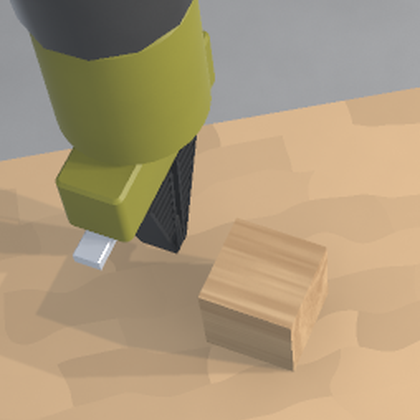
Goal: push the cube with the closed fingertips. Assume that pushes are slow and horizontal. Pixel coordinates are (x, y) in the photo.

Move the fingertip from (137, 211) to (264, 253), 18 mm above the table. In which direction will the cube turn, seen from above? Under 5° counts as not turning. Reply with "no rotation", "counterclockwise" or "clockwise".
clockwise

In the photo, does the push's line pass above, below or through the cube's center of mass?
Above it
